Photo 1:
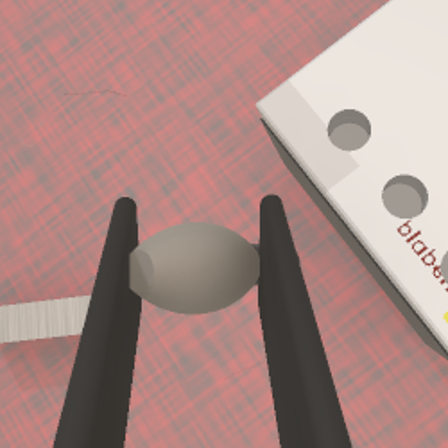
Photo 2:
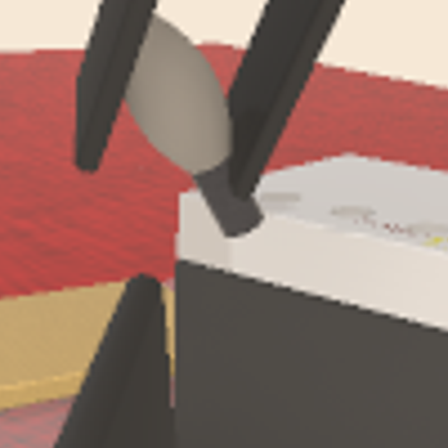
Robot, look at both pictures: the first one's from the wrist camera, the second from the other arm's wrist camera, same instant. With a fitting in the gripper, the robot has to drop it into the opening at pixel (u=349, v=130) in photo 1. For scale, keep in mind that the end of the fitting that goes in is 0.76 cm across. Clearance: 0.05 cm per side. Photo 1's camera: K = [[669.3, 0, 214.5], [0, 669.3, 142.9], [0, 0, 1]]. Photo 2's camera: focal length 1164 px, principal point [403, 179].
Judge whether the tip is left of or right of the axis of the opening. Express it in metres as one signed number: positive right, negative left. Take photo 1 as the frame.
-0.0134
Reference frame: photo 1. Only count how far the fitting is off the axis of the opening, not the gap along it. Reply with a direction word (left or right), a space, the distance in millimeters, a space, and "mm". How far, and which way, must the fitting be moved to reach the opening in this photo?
right 13.4 mm
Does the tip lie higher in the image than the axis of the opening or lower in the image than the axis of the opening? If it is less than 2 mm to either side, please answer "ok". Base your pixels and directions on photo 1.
lower
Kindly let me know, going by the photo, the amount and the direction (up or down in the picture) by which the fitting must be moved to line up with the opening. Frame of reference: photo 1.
Up, 26.2 mm
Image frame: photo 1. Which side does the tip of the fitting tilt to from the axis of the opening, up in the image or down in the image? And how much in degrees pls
up, 3.3°
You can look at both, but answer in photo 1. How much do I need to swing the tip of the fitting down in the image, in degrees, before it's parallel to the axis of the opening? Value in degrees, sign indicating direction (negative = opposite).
3.3
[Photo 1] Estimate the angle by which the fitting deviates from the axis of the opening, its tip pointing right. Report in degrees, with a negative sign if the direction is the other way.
28.0
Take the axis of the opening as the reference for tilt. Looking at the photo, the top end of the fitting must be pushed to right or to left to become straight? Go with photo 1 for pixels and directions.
right
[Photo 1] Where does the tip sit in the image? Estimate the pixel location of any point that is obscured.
[284, 262]
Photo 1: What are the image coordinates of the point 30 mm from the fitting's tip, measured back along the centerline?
[180, 268]
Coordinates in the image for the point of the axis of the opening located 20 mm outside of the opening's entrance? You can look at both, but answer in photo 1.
[349, 103]
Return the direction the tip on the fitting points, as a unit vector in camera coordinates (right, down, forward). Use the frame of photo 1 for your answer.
[0.63, 0.11, 0.77]
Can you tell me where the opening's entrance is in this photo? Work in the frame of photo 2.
[282, 197]
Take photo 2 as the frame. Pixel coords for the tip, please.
[243, 225]
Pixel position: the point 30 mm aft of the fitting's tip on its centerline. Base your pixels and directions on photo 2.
[161, 71]
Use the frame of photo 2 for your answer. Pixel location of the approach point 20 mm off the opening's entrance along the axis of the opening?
[284, 95]
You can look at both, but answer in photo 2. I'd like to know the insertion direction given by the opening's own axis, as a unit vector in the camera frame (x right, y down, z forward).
[-0.05, 0.97, 0.22]
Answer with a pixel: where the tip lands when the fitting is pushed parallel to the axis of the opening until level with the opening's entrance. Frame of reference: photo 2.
[243, 236]
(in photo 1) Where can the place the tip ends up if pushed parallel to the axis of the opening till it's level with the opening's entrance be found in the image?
[285, 263]
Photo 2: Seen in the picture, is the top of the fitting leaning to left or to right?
left
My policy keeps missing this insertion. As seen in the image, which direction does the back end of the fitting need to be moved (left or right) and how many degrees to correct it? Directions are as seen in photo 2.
Right, 26.2 degrees
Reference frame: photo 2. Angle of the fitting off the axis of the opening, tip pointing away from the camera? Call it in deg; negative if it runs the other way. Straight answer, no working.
10.8
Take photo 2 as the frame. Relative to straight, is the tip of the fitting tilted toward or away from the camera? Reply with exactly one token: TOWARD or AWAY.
AWAY
